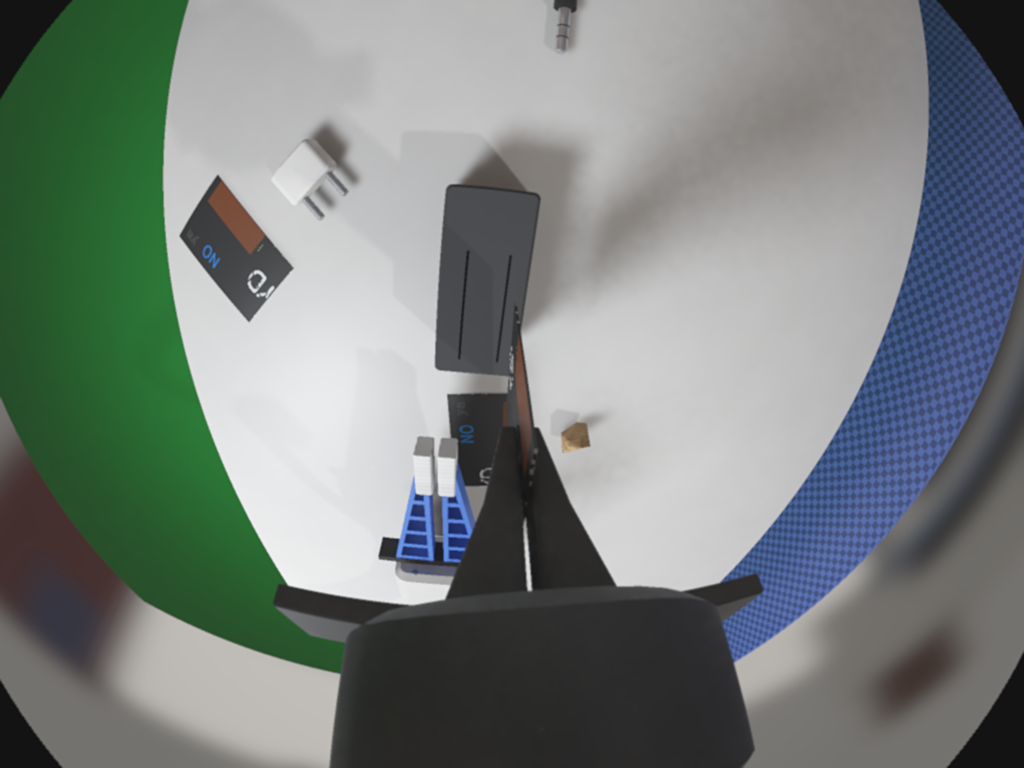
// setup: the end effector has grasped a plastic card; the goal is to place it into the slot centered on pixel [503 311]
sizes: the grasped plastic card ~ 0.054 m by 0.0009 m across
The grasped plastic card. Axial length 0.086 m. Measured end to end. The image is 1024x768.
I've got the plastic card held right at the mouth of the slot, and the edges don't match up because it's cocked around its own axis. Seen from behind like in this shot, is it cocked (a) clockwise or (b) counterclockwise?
b

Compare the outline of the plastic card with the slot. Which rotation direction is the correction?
Clockwise

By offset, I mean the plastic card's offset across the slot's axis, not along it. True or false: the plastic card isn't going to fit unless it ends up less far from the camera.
True

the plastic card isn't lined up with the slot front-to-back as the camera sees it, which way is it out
back, away from the camera

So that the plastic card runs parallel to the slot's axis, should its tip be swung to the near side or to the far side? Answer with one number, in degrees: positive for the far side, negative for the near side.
4

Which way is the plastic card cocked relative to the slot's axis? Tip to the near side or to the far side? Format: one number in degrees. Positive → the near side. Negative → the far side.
4

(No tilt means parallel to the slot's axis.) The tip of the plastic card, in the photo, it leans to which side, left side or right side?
right
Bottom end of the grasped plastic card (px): [511, 356]
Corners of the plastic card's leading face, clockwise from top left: [514, 305], [516, 305], [508, 400], [506, 400]
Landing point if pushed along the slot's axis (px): [509, 346]
